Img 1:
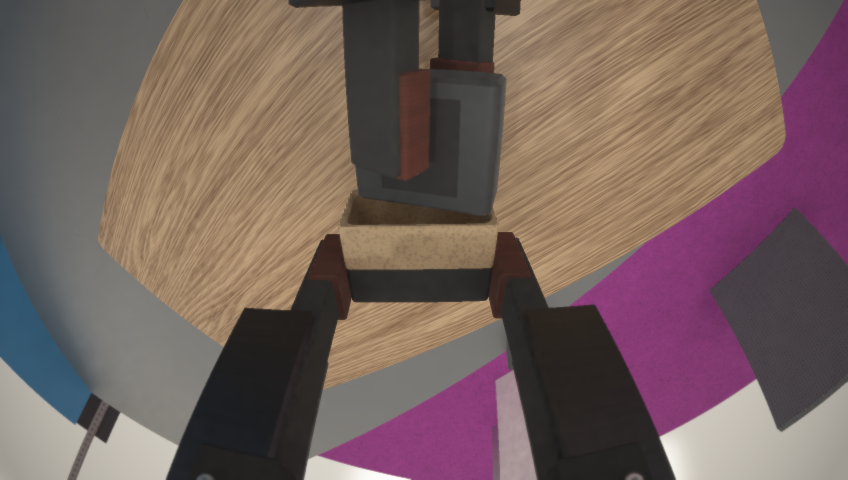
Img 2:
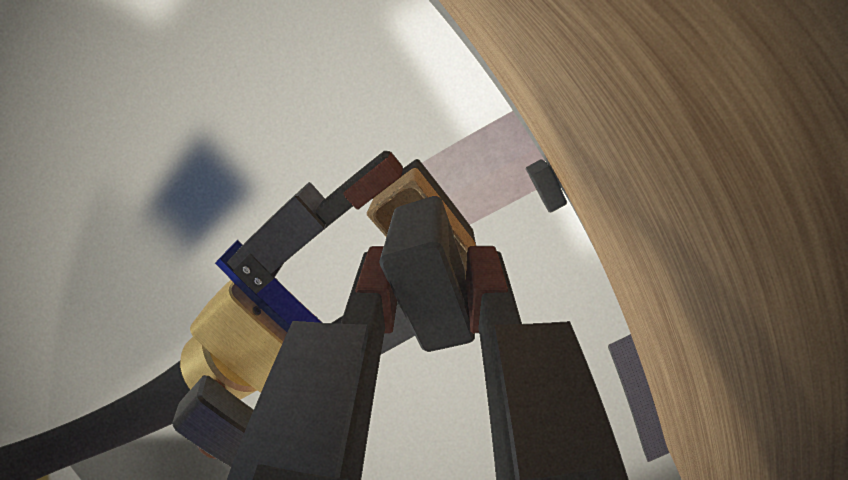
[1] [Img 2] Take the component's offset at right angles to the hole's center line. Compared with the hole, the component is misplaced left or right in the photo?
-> Right
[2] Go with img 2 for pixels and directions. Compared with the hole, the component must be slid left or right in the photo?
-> Left
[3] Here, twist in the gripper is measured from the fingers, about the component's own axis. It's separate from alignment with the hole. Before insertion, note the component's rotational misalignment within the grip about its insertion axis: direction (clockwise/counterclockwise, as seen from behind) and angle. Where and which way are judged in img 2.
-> Counterclockwise, 18°
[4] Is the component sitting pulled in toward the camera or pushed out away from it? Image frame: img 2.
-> Pushed out away from the camera, 1.1 mm.
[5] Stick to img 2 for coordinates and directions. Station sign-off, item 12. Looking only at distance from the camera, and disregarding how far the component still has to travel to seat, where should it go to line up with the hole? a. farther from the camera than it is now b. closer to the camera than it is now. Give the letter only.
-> b
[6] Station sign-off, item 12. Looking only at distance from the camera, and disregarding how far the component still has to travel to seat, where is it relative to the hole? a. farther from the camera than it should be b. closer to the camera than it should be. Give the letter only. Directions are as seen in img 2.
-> a
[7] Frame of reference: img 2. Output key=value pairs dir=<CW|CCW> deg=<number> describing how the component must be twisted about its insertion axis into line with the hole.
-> dir=CCW deg=18
